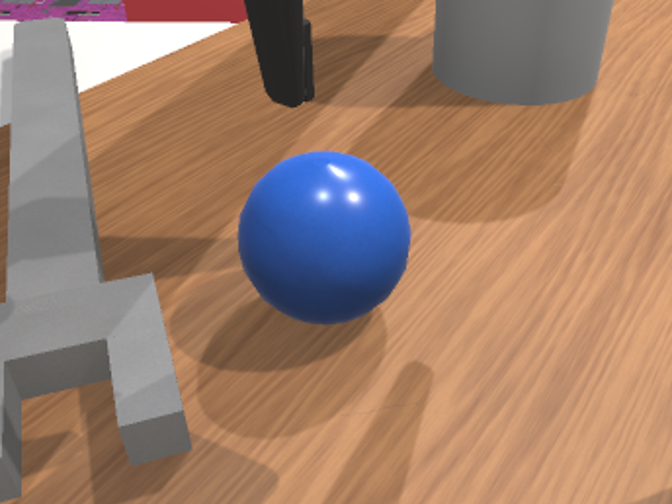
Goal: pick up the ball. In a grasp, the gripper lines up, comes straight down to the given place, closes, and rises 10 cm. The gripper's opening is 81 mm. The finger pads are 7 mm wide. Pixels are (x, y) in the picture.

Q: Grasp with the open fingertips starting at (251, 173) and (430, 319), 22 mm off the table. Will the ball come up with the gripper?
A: Yes
